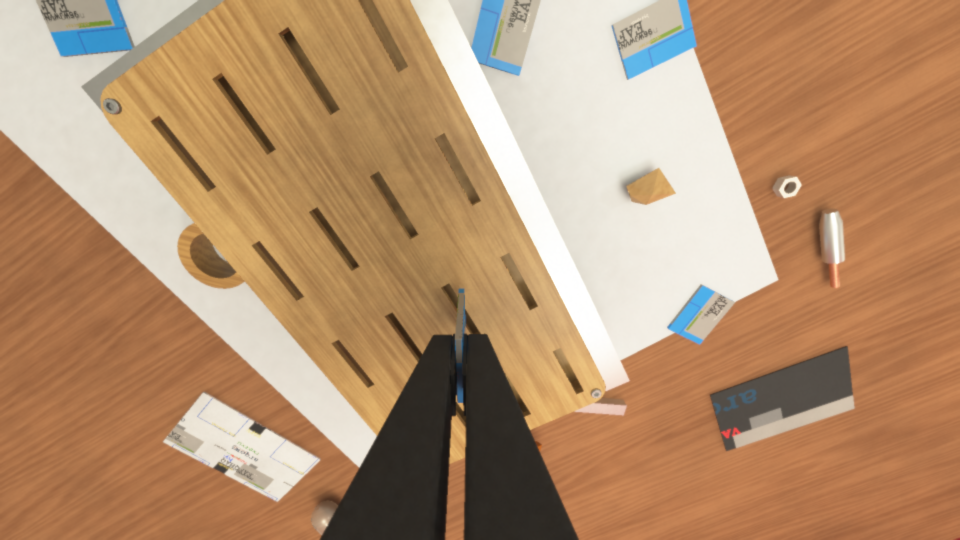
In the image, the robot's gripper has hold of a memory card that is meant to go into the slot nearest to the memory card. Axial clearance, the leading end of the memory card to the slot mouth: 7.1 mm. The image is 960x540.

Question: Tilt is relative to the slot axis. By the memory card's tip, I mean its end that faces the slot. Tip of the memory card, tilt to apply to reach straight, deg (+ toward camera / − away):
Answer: -3°

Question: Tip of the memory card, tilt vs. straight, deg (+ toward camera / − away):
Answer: 3°

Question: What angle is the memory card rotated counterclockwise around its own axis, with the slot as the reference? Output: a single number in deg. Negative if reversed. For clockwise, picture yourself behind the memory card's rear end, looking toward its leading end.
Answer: -28

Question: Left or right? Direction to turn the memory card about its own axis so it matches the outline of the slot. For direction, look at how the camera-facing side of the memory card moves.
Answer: left

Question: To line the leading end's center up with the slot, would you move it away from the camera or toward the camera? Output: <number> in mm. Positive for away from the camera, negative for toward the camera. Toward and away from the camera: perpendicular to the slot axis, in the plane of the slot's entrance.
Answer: +1.6

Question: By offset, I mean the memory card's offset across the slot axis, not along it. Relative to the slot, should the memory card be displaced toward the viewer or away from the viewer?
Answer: Away from the viewer

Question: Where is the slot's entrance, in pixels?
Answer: [461, 311]

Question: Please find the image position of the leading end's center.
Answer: [462, 316]

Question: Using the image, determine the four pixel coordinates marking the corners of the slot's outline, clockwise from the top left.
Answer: [440, 287], [449, 283], [480, 333], [472, 337]

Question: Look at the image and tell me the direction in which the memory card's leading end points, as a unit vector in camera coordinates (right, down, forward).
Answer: [-0.01, -0.42, 0.91]

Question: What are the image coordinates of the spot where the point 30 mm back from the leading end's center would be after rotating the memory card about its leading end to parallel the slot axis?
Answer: [460, 365]

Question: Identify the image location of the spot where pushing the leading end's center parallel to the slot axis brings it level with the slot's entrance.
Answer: [462, 307]
